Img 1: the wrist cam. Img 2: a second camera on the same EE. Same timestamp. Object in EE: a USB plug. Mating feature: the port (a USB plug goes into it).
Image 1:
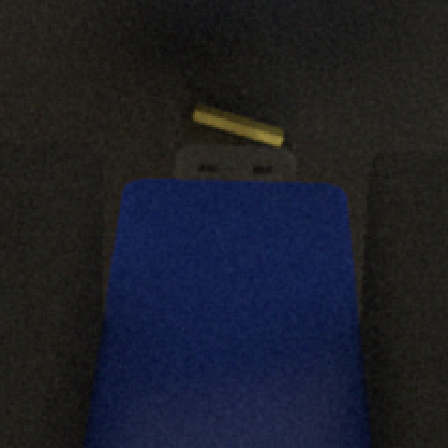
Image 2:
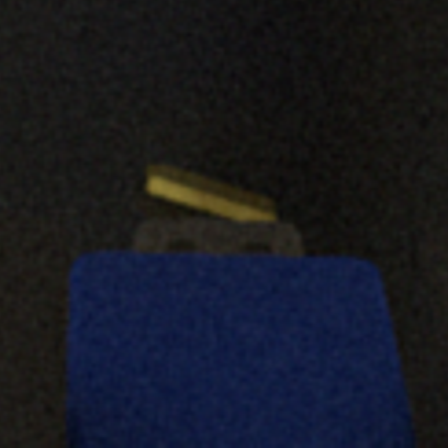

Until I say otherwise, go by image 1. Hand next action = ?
Turn the USB plug 17° clockwise, as seen from its tail end. Then guide it straight in.
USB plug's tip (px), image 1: [235, 160]
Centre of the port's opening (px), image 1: [237, 134]
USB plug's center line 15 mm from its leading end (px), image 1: [232, 289]
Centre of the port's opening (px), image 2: [213, 210]
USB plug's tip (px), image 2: [217, 242]
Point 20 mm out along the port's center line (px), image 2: [244, 403]
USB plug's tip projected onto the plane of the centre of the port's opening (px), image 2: [212, 211]
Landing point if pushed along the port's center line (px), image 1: [237, 133]
